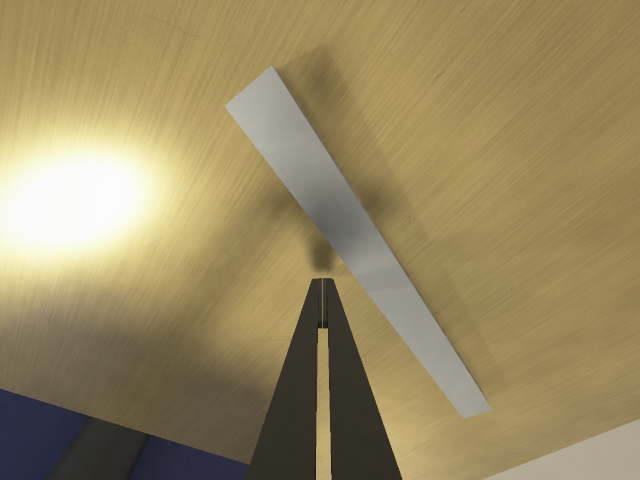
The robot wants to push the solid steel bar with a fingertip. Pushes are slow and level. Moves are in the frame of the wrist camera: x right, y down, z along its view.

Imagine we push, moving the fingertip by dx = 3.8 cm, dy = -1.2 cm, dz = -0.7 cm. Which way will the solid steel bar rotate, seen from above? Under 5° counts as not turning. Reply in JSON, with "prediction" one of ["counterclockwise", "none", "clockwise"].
{"prediction": "clockwise"}
